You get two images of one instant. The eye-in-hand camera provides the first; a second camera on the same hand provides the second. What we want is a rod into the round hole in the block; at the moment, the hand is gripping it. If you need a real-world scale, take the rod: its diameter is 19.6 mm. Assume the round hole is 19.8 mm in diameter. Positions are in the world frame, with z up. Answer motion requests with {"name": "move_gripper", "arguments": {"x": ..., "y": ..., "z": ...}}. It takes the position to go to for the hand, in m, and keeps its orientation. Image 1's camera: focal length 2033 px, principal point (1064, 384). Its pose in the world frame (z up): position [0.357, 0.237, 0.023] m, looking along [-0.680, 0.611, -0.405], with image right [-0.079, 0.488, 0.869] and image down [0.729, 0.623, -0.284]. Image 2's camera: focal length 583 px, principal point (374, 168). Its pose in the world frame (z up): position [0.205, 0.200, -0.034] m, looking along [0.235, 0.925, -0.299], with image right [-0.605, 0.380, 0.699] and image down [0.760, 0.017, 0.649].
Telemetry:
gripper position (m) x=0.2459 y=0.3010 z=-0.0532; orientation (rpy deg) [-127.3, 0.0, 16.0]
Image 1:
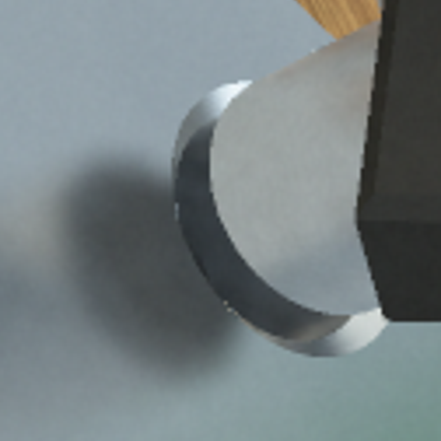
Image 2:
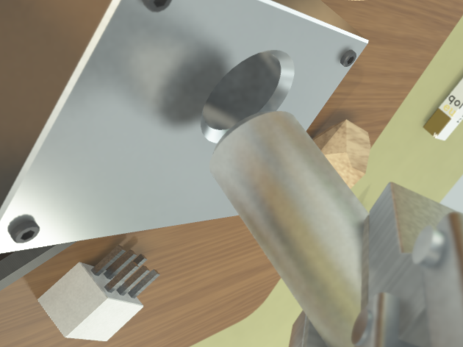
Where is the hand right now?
x=0.2459 y=0.3010 z=-0.0532
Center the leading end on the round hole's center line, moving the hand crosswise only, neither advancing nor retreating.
{"name": "move_gripper", "arguments": {"x": 0.2409, "y": 0.3046, "z": -0.0532}}
